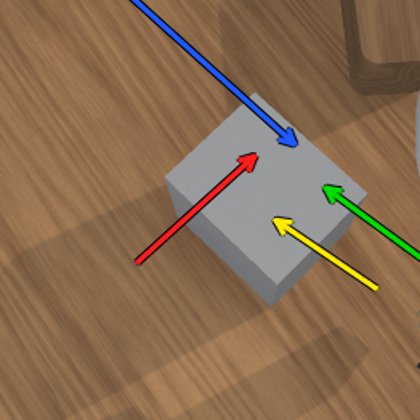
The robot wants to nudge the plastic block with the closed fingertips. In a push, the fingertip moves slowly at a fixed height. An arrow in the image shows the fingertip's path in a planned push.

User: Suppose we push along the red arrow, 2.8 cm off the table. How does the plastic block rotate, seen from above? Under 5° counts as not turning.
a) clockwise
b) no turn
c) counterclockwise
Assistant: a
